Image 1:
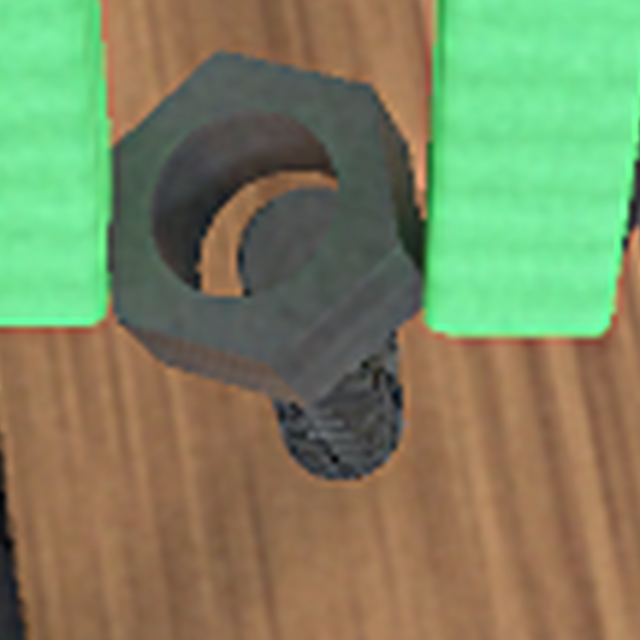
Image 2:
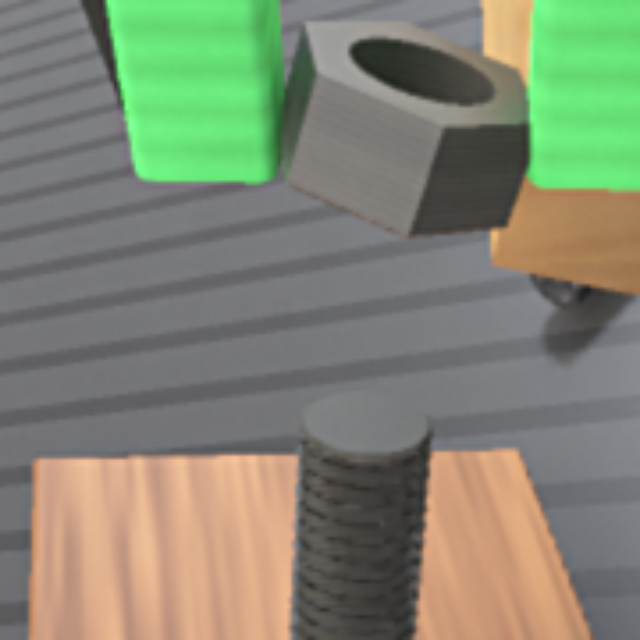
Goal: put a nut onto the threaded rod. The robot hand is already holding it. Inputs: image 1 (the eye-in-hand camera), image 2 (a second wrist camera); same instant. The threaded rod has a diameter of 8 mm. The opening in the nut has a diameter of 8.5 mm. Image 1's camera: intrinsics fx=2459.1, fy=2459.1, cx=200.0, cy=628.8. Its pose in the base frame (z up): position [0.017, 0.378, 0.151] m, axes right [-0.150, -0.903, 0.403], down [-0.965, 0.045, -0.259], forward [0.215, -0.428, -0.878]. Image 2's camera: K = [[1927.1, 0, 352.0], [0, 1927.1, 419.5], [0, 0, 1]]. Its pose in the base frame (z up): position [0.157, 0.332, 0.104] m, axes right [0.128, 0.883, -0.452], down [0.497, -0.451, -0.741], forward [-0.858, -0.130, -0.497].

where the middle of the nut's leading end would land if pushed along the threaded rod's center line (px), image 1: (306, 348)
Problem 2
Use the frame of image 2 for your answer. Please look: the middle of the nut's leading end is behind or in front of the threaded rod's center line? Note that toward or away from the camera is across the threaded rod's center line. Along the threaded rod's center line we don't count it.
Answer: behind
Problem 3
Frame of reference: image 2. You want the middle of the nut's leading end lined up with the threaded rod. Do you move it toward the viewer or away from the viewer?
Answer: toward
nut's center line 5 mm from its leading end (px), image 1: (255, 218)
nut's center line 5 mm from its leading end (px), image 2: (413, 100)
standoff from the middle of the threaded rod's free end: 13.0 mm
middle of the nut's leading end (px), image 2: (388, 180)
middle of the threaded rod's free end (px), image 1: (312, 255)
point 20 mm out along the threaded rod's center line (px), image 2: (388, 93)
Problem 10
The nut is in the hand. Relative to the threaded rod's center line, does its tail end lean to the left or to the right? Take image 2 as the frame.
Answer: right
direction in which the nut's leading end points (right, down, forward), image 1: [0.32, 0.21, 0.92]
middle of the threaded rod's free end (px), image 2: (366, 421)
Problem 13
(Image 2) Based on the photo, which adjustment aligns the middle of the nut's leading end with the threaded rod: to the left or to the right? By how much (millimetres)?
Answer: 0.3 mm left
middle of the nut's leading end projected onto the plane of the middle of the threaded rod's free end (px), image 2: (374, 381)
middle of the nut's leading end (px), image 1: (287, 258)
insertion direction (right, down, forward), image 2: [-0.05, 0.87, 0.49]
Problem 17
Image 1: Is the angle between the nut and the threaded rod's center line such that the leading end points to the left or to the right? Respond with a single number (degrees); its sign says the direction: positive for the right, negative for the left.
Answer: 12
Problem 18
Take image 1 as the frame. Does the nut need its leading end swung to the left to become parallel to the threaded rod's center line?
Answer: yes
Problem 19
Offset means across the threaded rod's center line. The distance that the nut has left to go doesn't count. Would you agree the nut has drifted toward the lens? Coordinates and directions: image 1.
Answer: Yes
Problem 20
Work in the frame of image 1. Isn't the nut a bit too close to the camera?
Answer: Yes
